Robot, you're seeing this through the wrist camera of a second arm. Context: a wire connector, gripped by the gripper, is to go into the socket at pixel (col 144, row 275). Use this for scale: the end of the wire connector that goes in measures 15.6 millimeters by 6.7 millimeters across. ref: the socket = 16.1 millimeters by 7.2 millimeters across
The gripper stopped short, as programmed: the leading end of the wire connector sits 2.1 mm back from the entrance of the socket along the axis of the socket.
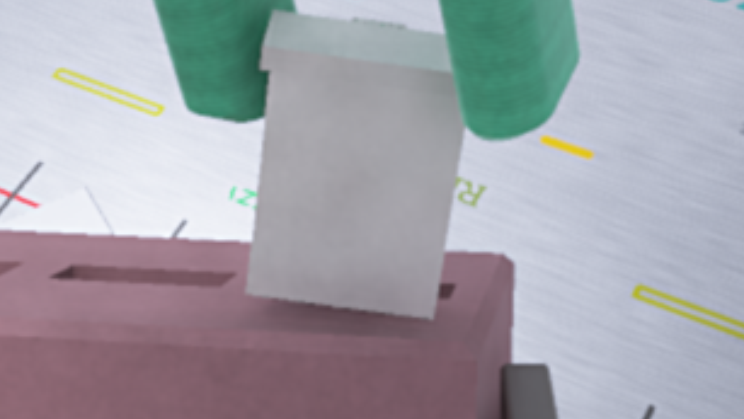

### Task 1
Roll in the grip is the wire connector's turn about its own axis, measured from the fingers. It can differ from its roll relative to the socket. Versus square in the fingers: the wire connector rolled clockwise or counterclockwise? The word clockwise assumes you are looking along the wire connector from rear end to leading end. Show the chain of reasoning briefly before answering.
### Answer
Across its leading end, its midline runs from (250, 275) to (434, 300)
Square in the fingers, that would run from (259, 259) to (427, 317)
So it's rolled about 20° counterclockwise
So: Counterclockwise
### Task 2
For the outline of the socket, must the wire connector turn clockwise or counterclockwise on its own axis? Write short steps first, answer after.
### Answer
Across its leading end, its midline runs from (250, 275) to (434, 300)
Matched to the socket, that would run from (252, 270) to (433, 306)
So it's rolled about 7° counterclockwise
So: Clockwise
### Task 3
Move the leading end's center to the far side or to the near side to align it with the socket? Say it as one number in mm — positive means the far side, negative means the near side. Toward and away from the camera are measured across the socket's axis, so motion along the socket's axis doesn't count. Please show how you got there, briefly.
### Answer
Leading end at (342, 288), socket at (144, 275)
Gap along the axis ≈ 2.1 mm
Pushed straight in, it lands at (341, 312)
Its miss has a component of 35.4 px to the near side
Scale that way ≈ 2.22 px/mm
Offset = 35.4 / 2.22 = 15.9 mm
So: 15.9
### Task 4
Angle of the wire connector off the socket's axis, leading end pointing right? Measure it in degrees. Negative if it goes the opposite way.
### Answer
-4
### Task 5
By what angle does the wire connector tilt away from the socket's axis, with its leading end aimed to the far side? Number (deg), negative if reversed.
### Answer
22
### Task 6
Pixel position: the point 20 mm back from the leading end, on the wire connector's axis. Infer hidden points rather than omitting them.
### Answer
(371, 75)
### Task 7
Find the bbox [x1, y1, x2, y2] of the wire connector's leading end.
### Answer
[245, 255, 435, 322]
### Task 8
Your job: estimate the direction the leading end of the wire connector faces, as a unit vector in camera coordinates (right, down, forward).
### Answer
[-0.13, 0.89, 0.43]
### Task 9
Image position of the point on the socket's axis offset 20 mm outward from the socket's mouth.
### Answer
(147, 60)
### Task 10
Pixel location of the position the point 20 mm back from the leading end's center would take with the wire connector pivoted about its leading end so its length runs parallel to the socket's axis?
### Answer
(348, 51)
